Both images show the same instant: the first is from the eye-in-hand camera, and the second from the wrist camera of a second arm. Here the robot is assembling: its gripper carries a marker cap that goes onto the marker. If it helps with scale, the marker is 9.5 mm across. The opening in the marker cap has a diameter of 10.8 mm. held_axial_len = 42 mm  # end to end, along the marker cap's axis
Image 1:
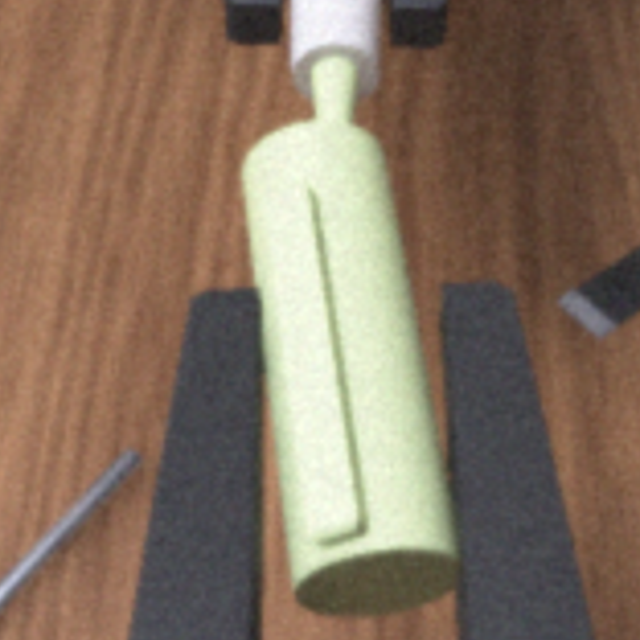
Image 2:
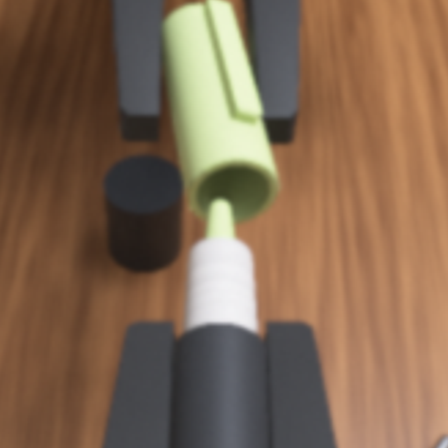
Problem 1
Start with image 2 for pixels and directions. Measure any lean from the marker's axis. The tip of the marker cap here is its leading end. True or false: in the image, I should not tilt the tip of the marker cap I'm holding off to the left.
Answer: False

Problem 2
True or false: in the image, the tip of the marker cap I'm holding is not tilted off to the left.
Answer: True

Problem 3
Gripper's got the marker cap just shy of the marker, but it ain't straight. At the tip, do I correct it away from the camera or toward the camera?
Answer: Away

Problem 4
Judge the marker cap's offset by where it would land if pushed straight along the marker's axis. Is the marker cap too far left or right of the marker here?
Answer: right
